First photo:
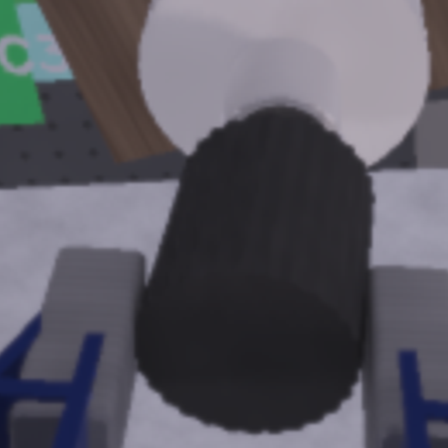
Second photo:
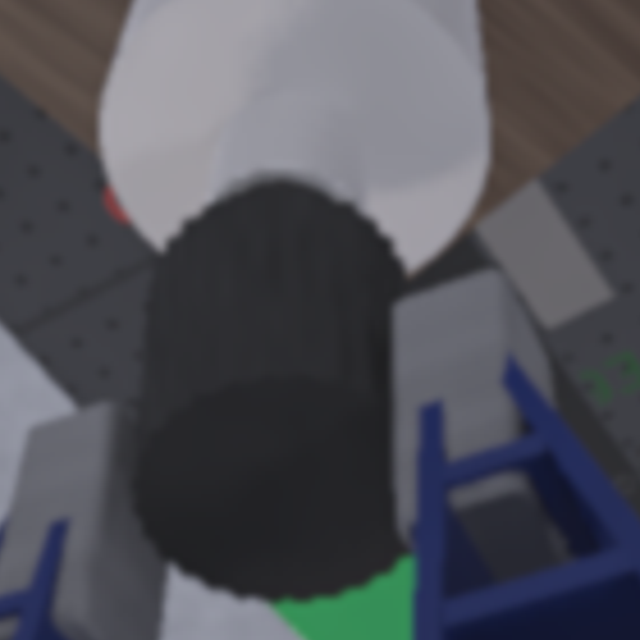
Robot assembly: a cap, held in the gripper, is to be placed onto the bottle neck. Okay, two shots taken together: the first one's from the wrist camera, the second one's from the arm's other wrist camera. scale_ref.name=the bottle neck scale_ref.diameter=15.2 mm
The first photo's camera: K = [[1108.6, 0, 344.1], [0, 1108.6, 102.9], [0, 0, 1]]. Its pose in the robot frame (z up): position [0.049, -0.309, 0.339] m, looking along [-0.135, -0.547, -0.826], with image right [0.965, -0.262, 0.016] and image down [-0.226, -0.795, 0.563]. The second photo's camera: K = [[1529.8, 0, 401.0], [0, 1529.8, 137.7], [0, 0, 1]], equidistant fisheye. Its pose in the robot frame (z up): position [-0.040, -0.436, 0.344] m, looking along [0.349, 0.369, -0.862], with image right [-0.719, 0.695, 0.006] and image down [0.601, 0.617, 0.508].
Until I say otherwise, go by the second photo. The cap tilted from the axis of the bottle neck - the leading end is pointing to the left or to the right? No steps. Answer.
left
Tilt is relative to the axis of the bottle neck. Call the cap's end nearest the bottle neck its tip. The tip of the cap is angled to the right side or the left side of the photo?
It is angled to the left side.
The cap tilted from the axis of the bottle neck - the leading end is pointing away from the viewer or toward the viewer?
away
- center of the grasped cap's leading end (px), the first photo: [278, 193]
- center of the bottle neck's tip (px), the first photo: [280, 147]
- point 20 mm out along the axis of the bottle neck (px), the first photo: [275, 256]
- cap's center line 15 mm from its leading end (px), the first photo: [260, 282]
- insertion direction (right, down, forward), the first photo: [-0.02, -0.56, 0.83]
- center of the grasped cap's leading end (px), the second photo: [279, 298]
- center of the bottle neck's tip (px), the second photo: [284, 236]
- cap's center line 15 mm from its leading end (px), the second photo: [283, 406]
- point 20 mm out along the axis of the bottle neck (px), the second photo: [269, 376]
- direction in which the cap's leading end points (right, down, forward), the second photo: [-0.09, -0.47, 0.88]
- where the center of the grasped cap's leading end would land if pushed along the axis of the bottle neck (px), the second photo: [285, 238]
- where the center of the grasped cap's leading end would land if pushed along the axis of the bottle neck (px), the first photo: [280, 145]
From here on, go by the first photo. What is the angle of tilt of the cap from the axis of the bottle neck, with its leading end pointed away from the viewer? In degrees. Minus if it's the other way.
0
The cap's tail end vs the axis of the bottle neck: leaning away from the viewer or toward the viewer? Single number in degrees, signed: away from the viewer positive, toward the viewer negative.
0
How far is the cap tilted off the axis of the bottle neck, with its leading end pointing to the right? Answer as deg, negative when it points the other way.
5
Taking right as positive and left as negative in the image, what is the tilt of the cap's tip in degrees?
5°
